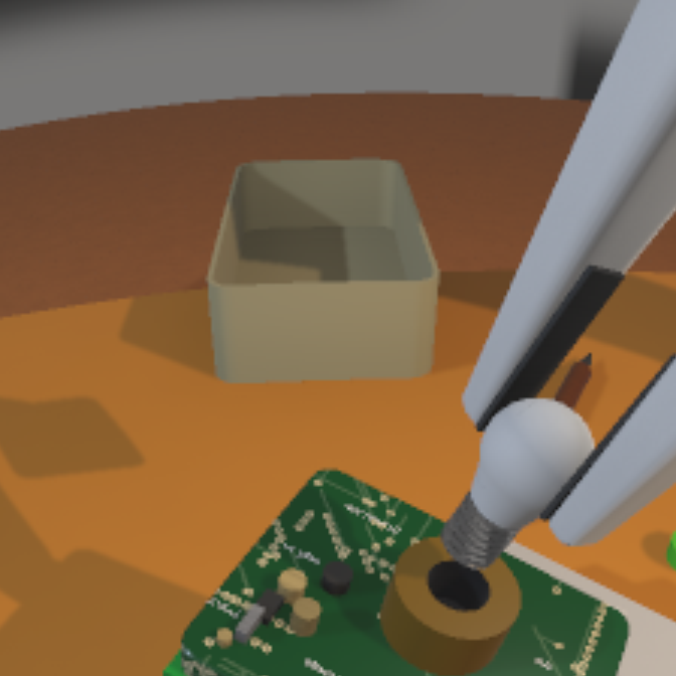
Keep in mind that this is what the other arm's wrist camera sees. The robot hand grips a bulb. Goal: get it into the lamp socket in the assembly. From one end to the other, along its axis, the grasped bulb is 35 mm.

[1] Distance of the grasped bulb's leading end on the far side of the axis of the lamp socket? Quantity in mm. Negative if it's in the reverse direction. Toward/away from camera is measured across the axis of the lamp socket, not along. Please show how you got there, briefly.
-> Leading end at [467, 546], lamp socket at [458, 585]
Gap along the axis ≈ 10.2 mm
Pushed straight in, it lands at [451, 580]
Its miss has a component of 1.7 px to the far side
Scale that way ≈ 3.66 px/mm
Offset = 1.7 / 3.66 = 0.5 mm
=> 0.5

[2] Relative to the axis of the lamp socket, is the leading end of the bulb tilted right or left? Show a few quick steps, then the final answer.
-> Leading end at [467, 546]
30 mm back along its center line: [553, 434]
If it were straight, that would be at [519, 427]
The difference has a component of 34.5 px right
At about 6.0 px/mm, that's 34.5 / 6.0 = 5.8 mm
Its tail end leans asin(5.8 / 30) = 11° that way, so its leading end points left
=> left

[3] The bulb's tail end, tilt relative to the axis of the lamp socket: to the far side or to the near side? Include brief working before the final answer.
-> If it were straight, the bulb would be seen about 46° from end-on
It's seen about 53° from end-on
Its tail end leans 53 - 46 = 7° to the far side, so its leading end points to the near side
=> far side
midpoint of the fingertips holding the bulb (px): [524, 471]
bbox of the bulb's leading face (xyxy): [440, 523, 493, 570]
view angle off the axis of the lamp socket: 43°
